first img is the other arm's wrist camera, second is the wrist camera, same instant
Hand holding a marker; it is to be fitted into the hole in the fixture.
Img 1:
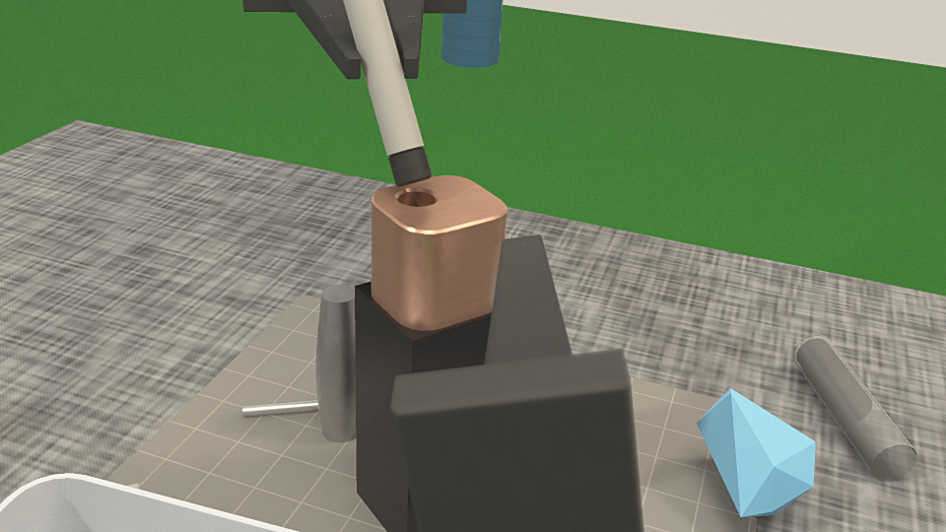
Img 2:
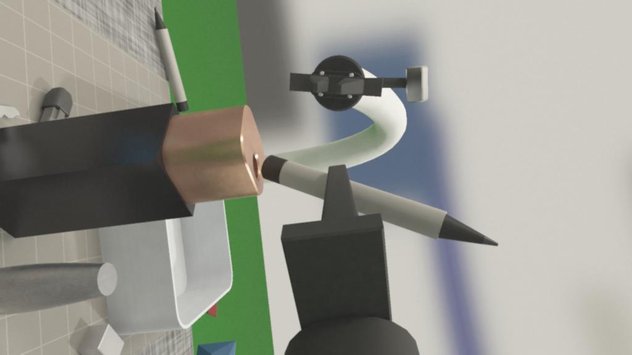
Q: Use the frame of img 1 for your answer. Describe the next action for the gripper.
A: Tilt the marker's rear end 17 deg right and 25 deg to the near side, pivoting on its leading end. Move the marker 1 mm right. Then push it straight in.
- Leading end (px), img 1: (414, 182)
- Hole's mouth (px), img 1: (417, 197)
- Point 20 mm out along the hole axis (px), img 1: (418, 147)
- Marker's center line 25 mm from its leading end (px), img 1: (396, 117)
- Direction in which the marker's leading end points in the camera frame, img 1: [0.27, 0.96, 0.09]
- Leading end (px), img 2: (267, 166)
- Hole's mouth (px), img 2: (256, 166)
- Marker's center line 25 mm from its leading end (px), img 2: (306, 179)
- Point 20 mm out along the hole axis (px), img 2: (291, 161)
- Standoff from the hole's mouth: 6 mm
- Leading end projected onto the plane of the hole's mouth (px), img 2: (257, 167)
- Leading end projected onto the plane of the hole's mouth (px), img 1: (414, 197)
